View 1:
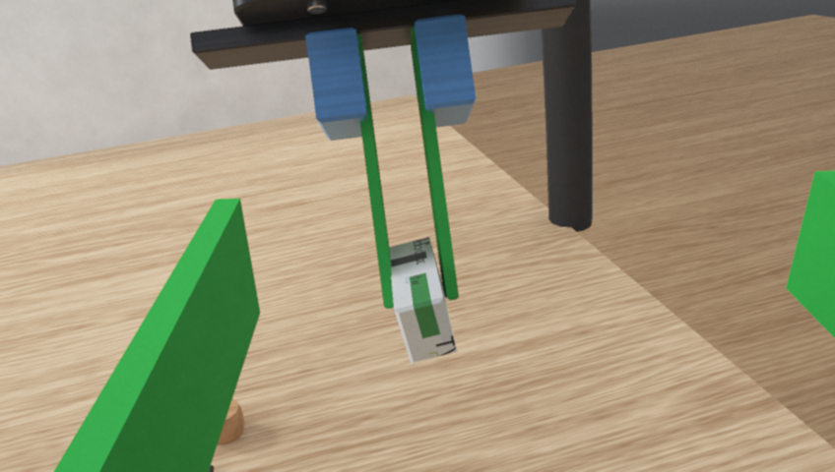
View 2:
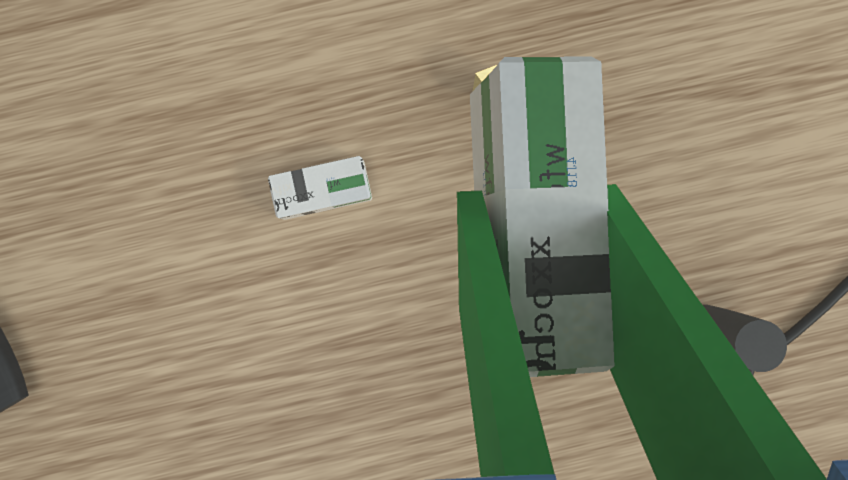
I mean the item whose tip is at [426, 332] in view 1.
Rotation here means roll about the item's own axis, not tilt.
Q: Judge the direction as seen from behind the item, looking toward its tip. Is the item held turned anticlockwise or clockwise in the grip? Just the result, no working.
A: clockwise

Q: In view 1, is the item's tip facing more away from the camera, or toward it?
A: toward

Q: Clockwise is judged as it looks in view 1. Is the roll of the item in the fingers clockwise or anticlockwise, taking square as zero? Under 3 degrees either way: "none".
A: anticlockwise
